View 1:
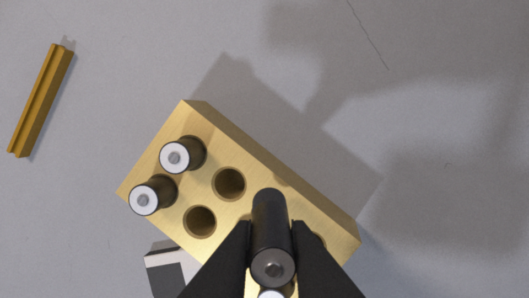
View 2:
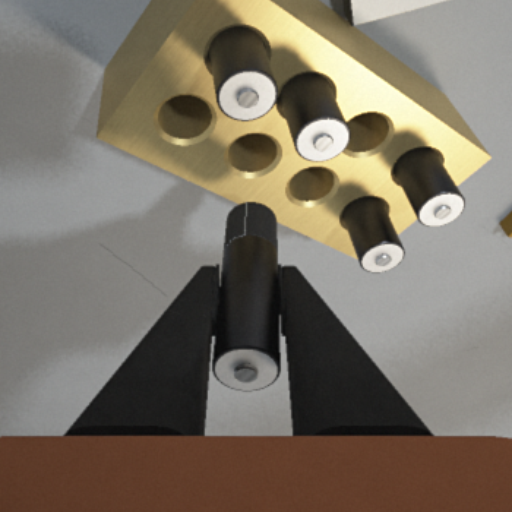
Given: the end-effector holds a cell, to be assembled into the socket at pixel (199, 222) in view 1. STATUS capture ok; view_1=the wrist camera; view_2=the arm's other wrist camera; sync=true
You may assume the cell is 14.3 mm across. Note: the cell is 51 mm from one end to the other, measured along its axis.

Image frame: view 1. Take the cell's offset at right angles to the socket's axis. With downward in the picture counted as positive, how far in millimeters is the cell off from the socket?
-15 mm
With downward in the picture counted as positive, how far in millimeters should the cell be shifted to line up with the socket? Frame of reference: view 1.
+15 mm
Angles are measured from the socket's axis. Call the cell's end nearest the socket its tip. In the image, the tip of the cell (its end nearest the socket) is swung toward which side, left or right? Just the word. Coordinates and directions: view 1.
left
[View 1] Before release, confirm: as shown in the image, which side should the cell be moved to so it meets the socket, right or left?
Left
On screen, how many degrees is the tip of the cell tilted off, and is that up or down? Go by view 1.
8°, up
